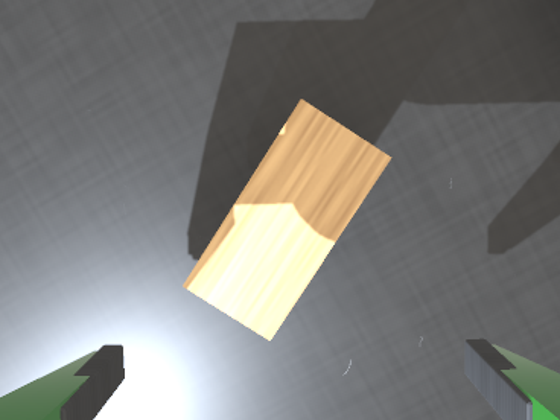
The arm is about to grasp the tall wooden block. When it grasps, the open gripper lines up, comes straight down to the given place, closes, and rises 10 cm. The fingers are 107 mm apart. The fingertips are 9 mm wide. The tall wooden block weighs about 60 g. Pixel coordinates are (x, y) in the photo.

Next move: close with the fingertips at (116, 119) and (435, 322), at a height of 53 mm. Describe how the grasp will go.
It's held firmly, and lifts cleanly.
